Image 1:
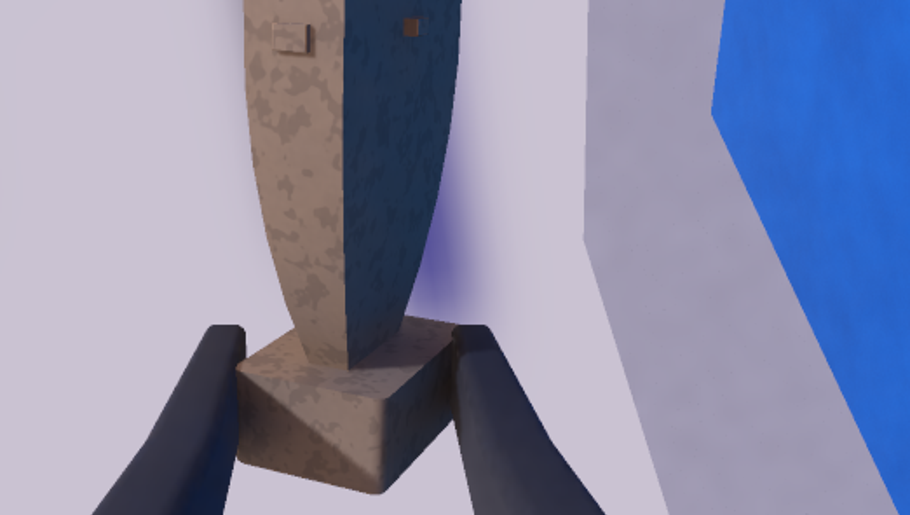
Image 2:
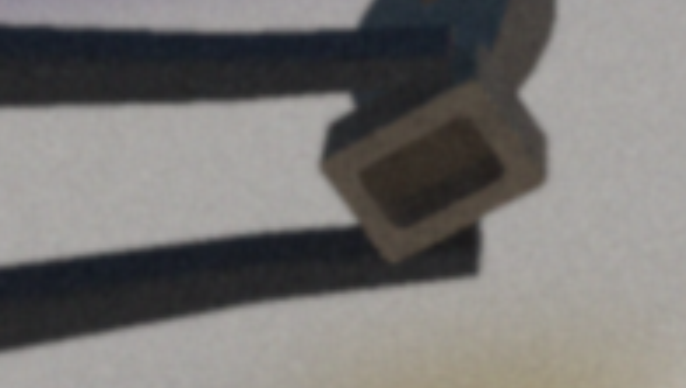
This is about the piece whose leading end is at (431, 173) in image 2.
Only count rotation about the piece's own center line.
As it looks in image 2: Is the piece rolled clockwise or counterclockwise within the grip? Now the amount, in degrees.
Counterclockwise, 25°
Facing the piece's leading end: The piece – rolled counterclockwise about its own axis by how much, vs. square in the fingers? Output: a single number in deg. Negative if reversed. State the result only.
25
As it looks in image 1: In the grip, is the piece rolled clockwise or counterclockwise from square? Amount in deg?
Clockwise, 25°
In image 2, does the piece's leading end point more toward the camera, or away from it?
Toward
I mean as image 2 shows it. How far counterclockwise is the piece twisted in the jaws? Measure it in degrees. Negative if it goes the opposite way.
25
